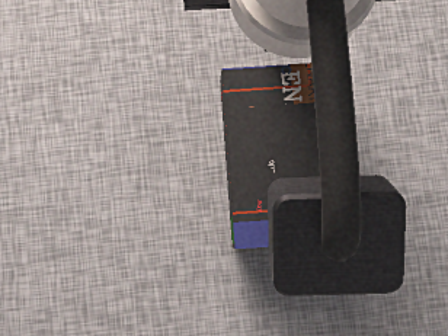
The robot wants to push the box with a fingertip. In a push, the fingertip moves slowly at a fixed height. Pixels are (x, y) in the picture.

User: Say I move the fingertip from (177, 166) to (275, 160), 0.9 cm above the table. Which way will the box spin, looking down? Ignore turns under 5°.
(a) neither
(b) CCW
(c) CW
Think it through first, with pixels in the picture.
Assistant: In the picture, it goes mostly right.
The center of mass is at (284, 156).
The push's line passes through the center of mass.
Pushing right, through the center of mass, slides it with almost no turn.
Answer: a
